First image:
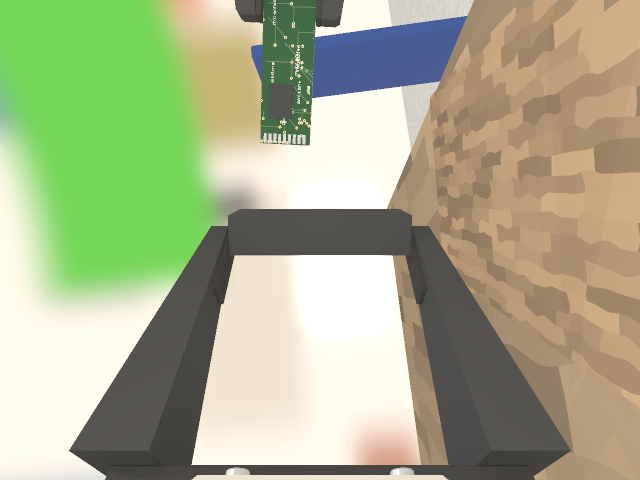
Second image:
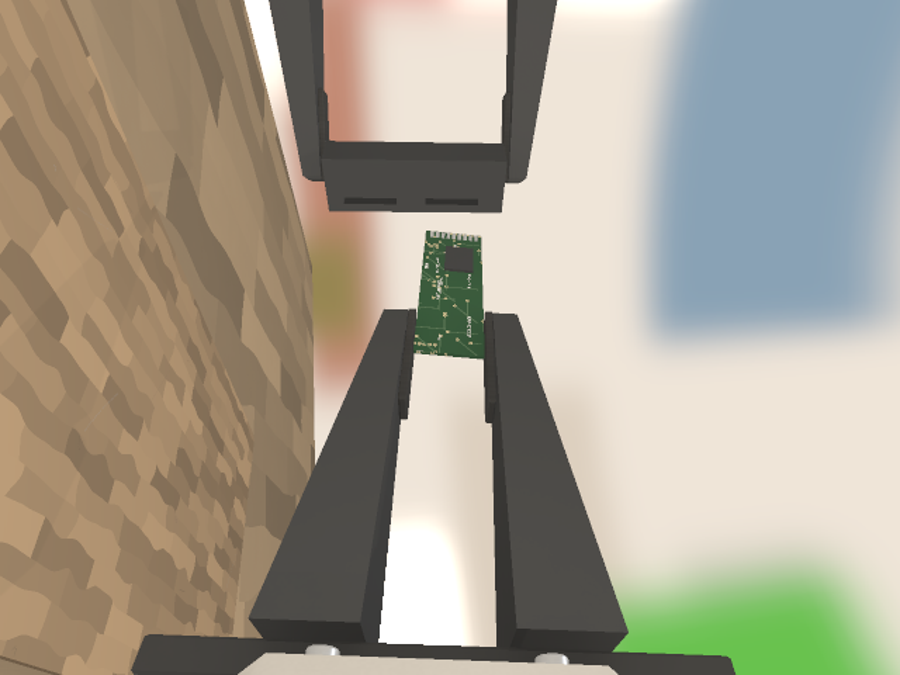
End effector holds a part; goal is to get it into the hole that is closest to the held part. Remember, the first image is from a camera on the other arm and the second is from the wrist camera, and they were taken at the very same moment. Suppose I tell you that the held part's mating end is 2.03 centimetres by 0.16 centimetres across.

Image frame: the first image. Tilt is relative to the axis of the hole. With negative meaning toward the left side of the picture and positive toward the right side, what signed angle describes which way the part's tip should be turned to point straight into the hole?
+3°

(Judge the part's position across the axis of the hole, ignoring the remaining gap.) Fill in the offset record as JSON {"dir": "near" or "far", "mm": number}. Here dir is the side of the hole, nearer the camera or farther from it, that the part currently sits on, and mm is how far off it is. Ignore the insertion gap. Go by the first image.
{"dir": "near", "mm": 3}
